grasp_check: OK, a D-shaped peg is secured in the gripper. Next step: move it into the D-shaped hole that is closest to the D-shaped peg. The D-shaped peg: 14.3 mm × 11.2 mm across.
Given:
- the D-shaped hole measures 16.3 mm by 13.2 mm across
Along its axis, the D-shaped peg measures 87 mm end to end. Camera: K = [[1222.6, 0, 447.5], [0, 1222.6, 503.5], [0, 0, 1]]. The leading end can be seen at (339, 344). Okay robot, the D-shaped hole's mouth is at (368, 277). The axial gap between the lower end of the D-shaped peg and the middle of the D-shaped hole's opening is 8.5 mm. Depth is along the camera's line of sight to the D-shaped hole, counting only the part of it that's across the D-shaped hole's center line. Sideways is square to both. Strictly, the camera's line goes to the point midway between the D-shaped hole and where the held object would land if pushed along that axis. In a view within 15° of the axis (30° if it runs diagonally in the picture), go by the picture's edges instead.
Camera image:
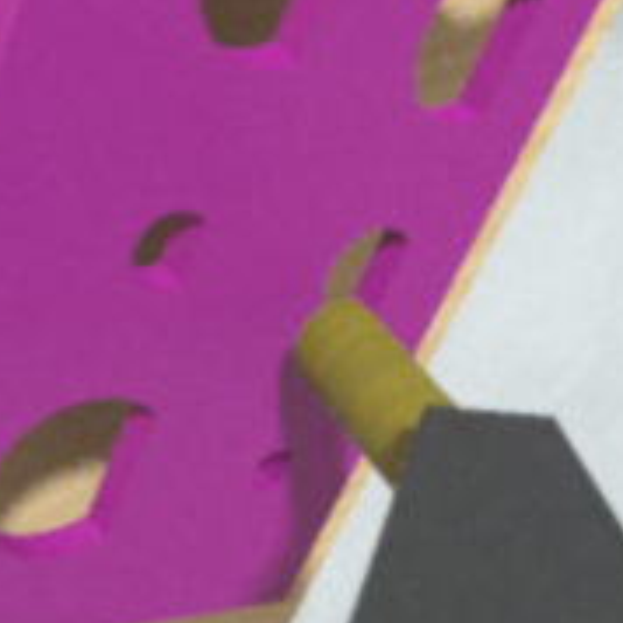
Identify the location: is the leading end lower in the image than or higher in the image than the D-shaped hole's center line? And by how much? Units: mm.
Lower, 9.8 mm
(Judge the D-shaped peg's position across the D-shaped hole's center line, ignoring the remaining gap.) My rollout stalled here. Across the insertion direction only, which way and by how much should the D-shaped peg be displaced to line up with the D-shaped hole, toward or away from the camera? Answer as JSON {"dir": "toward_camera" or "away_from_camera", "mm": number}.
{"dir": "away_from_camera", "mm": 5.7}
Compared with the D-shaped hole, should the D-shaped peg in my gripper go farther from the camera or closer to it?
It should go farther from the camera.
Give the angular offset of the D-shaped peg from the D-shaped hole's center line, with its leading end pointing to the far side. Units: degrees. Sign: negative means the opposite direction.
13
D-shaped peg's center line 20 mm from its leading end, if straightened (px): (429, 428)
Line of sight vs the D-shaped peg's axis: 40°
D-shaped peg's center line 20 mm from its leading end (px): (405, 420)
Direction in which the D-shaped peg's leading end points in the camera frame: [-0.49, -0.58, 0.65]
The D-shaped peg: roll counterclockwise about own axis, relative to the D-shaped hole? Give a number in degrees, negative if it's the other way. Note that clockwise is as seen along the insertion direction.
36
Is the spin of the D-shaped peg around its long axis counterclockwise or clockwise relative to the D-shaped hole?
Counterclockwise
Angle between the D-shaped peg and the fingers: 29°
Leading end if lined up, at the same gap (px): (403, 308)
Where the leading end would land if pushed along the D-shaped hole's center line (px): (304, 311)
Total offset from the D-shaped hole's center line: 11.3 mm
